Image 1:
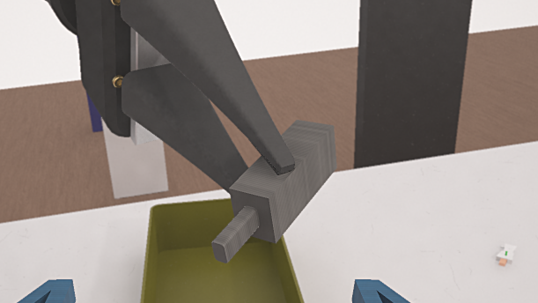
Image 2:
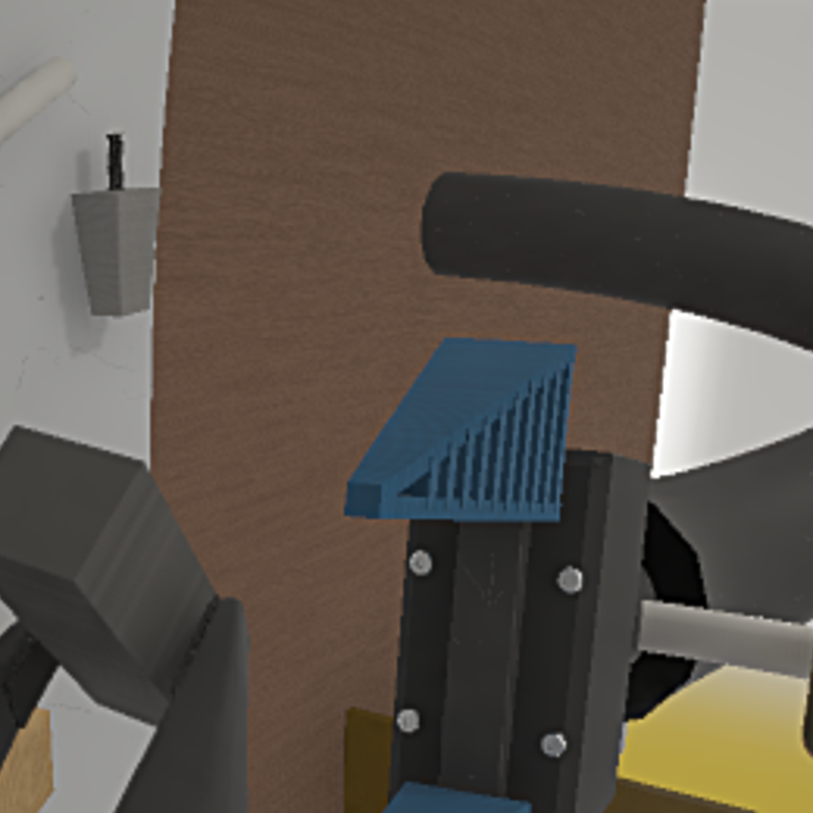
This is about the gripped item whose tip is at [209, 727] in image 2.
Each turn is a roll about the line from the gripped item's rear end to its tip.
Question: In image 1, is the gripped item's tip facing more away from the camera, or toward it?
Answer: Toward

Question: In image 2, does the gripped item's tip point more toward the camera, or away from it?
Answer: Away

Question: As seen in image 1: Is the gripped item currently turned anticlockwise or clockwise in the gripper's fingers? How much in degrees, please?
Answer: 19 degrees anticlockwise

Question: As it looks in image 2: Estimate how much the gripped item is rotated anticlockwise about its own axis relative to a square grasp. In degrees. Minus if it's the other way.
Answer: -19
